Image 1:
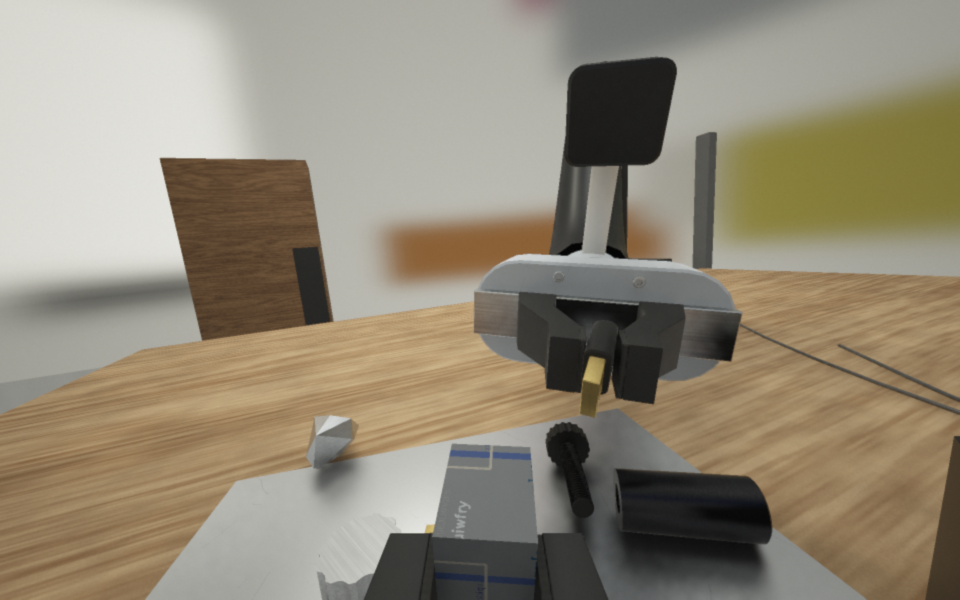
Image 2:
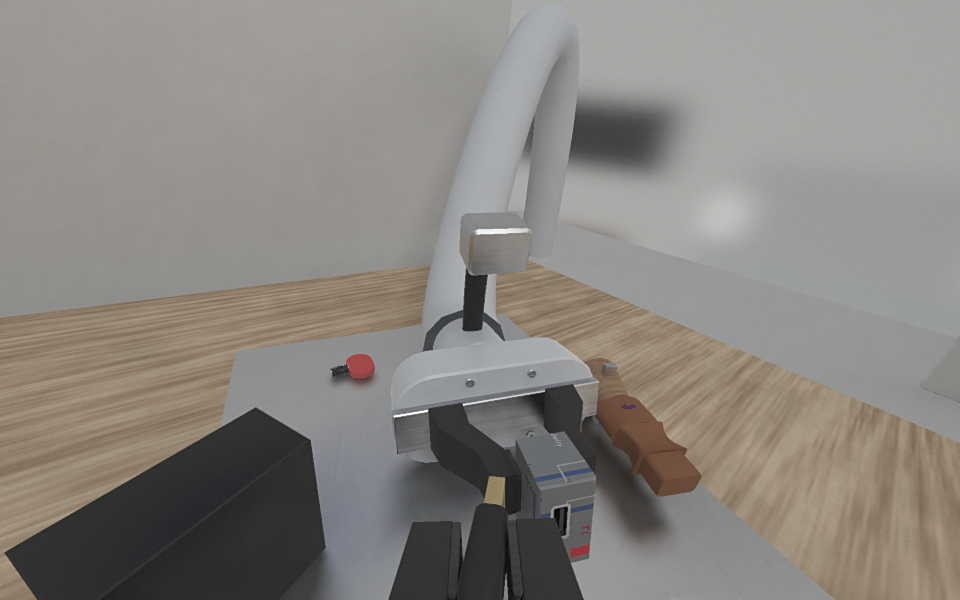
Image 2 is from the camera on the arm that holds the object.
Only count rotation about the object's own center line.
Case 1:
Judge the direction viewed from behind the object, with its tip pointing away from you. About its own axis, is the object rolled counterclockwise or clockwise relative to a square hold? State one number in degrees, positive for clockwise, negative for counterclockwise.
1

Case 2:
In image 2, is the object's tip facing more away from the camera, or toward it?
away

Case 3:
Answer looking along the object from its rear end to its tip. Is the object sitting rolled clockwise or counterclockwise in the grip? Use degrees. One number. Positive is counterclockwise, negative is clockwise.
-1
